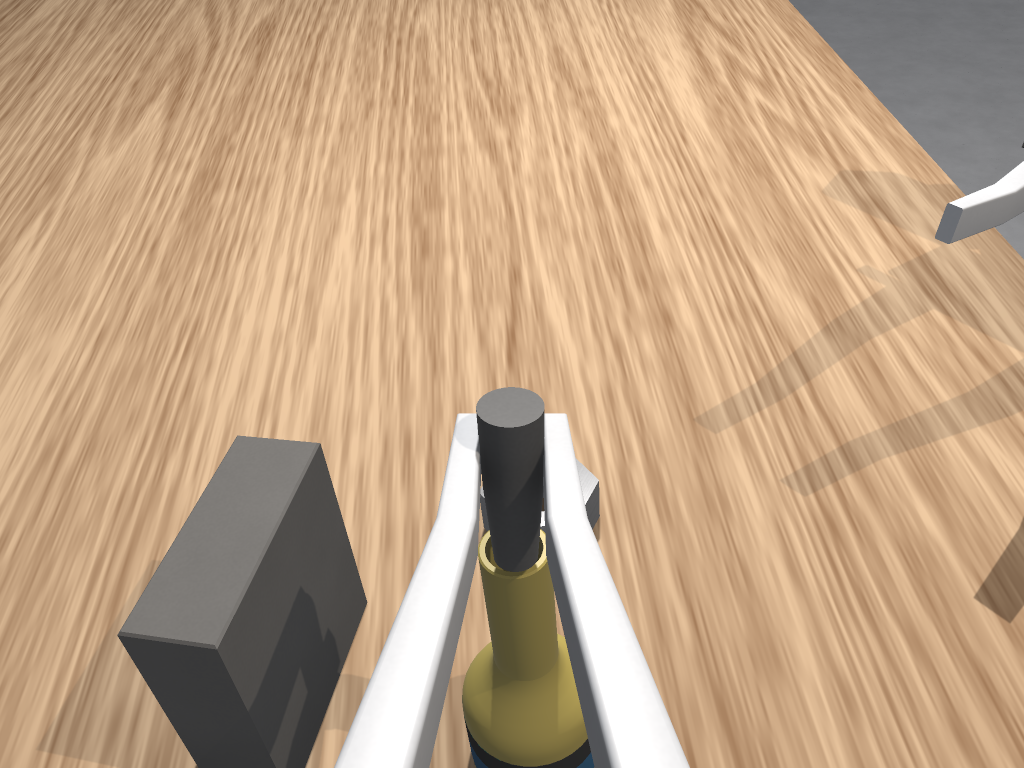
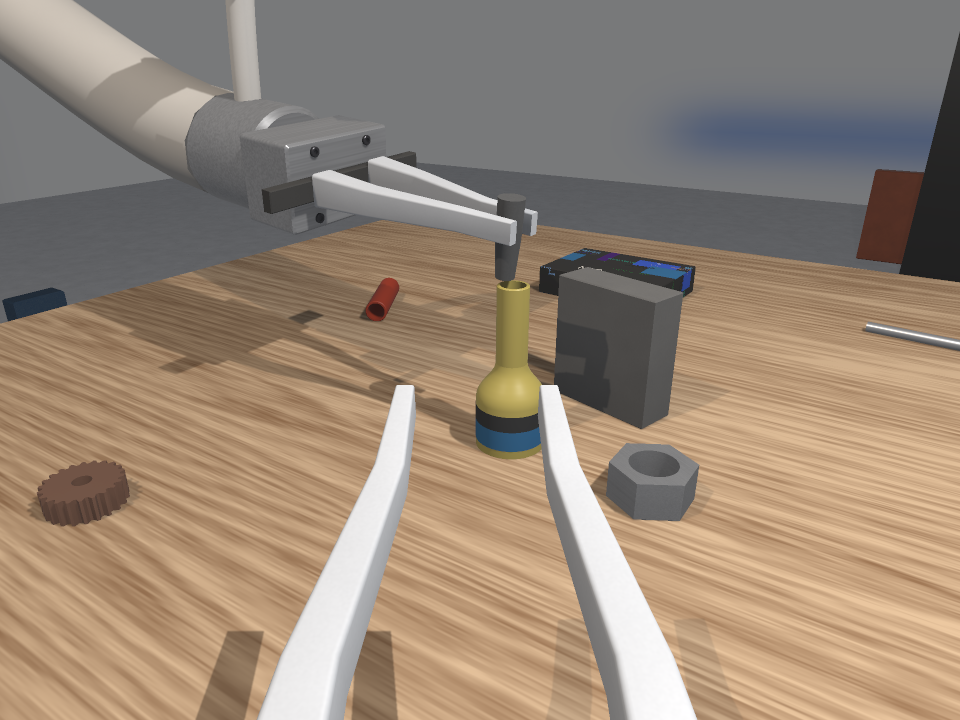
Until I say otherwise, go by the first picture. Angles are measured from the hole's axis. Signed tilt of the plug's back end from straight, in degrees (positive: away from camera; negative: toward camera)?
+6°
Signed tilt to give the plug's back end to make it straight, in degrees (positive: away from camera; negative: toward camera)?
-6°
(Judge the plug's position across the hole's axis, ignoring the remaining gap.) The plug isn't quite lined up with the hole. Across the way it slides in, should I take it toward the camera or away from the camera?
away
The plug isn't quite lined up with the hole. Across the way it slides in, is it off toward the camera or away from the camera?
toward
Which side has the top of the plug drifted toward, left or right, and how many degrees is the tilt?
Right, 3°
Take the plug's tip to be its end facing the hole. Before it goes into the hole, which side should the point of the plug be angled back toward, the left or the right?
It should be angled back toward the right.
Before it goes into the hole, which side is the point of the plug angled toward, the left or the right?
It's angled toward the left.
